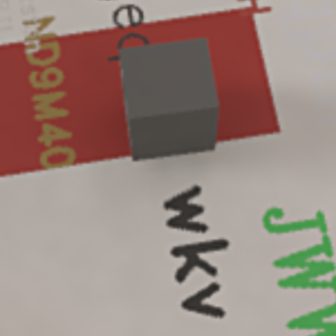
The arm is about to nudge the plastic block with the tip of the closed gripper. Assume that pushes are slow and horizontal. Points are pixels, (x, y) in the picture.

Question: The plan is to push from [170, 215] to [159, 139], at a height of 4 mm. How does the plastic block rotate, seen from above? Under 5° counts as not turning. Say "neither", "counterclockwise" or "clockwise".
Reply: clockwise
